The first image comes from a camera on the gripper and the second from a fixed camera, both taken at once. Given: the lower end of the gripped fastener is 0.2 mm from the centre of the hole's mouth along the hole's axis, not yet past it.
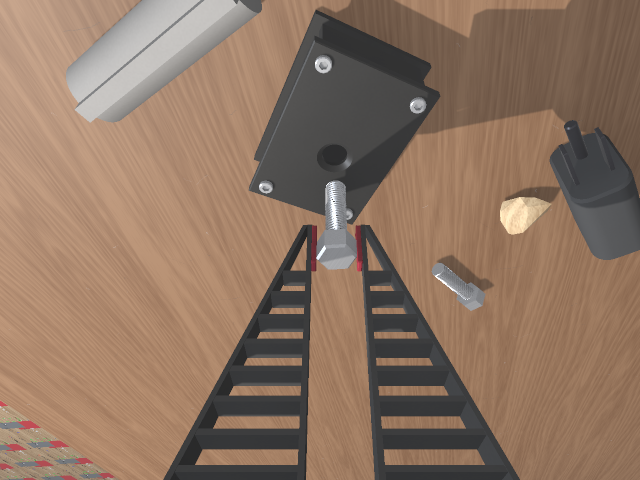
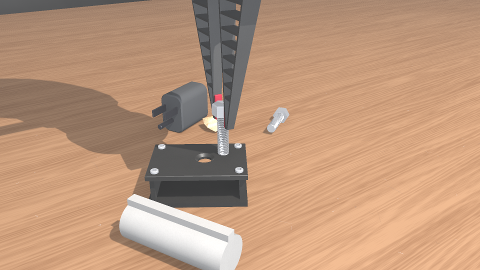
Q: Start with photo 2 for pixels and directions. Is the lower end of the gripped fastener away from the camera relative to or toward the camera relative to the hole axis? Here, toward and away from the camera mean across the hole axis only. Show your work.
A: Photo 2: tip at [223, 153], hole at [204, 157]
Photo 1: tip at [335, 187], hole at [334, 157]
Let g be the gap along the axis, d the offset away from photo 2's camera, and s the offset to the right in photo 2
s ≈ 12.9 mm
In photo 2 it looks 2.7 mm out along the axis: 0.88 g + 0.48 d - 0.01 s = 2.7
In photo 1 it looks 0.1 mm across the axis (right is positive): 0.92 d - 0.4 s = 0.1
Solving: g = 0.1 mm, d = 5.7 mm
Final answer: Away
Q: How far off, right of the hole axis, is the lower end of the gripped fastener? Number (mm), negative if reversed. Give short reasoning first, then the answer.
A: Tip at [223, 153], hole at [204, 157]
Gap along the axis ≈ 0.2 mm
Pushed straight in, it lands at [223, 153]
Its miss has a component of 18.7 px right
Scale that way ≈ 1.45 px/mm
Offset = 18.7 / 1.45 = 12.9 mm
Final answer: 12.9
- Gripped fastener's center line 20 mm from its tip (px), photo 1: [336, 223]
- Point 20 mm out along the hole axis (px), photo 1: [335, 193]
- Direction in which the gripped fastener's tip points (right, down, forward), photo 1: [0.00, -0.73, 0.68]
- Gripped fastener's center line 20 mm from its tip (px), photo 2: [222, 127]
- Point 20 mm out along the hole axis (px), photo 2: [203, 131]
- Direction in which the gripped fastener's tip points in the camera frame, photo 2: [0.00, 0.90, 0.43]
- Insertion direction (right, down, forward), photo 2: [0.00, 0.90, 0.43]
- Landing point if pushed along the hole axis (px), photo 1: [335, 187]
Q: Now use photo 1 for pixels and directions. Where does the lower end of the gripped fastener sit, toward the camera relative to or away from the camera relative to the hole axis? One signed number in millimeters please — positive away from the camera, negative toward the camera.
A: 14.2
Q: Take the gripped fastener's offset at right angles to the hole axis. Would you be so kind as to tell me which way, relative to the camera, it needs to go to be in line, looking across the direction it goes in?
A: Toward the camera
